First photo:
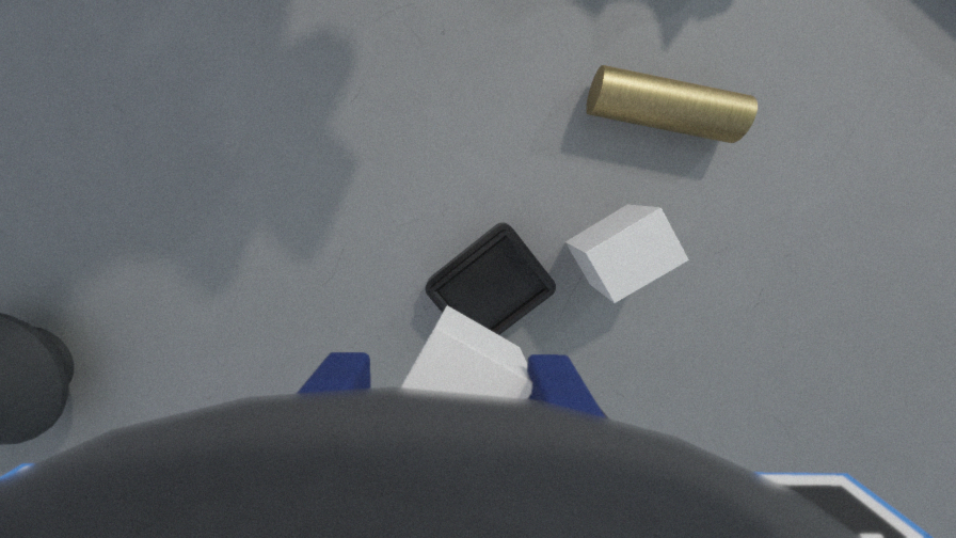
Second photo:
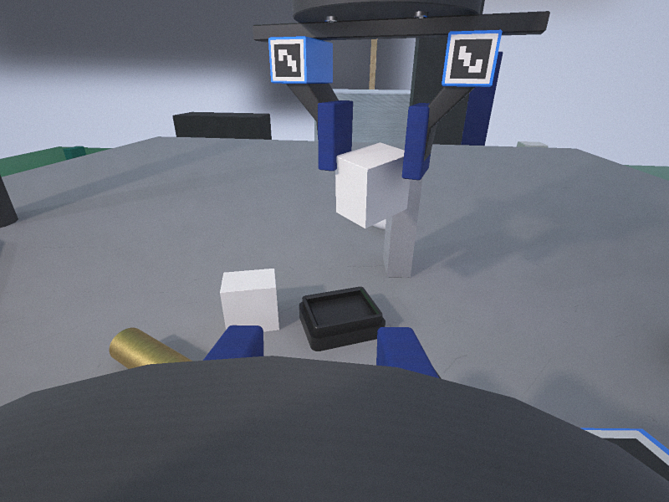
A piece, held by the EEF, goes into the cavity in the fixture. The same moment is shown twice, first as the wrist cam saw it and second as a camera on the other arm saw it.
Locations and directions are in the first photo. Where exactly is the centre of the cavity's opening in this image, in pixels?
(491, 291)
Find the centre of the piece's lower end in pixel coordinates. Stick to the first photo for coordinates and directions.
(455, 375)
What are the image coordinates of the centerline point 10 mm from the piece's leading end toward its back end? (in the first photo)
(452, 388)
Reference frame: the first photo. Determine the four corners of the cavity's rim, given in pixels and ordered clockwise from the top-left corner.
(436, 292), (505, 238), (546, 290), (478, 341)
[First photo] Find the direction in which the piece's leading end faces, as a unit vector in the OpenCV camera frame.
[0.03, -0.03, 1.00]
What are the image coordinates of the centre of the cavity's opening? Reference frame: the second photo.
(341, 305)
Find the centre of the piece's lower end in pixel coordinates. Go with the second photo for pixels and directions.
(371, 210)
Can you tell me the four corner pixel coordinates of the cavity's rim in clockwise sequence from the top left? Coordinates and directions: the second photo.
(307, 297), (360, 288), (377, 312), (318, 324)
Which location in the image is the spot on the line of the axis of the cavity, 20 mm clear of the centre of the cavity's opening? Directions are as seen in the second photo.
(341, 274)
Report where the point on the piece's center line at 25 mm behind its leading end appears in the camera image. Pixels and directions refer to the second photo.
(373, 163)
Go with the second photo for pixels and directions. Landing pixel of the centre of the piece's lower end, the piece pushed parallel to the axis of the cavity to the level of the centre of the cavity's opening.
(366, 302)
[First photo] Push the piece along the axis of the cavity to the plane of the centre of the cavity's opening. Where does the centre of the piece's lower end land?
(458, 310)
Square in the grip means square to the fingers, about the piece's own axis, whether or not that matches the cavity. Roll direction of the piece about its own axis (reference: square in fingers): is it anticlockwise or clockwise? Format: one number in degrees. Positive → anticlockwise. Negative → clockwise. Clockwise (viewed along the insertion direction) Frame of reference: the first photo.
-29
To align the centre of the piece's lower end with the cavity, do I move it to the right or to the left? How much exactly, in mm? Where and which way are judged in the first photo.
Right, 13.2 mm
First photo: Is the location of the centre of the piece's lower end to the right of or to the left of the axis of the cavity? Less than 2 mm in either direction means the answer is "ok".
Left
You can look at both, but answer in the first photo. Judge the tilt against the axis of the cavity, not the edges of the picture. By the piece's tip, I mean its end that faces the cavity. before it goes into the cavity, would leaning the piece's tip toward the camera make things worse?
no
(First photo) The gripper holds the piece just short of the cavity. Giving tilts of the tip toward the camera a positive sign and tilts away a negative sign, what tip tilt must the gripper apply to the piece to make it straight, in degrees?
+9°
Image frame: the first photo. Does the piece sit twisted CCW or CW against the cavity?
It sits twisted 22° CCW.
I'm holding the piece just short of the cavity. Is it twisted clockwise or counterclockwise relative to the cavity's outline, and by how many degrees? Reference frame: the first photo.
Counterclockwise, 22 degrees.
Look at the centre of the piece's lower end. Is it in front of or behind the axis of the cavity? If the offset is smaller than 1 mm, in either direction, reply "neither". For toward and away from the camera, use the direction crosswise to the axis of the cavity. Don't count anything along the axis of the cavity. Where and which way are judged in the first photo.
Behind
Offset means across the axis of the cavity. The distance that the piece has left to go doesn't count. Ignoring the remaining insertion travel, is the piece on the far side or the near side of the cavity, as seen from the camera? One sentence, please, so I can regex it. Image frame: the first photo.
It is on the far side.
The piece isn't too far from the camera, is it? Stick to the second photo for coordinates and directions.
Yes, it is.
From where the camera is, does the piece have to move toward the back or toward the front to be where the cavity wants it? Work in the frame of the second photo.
front
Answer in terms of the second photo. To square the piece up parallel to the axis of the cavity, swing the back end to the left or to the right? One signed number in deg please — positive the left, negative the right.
-1
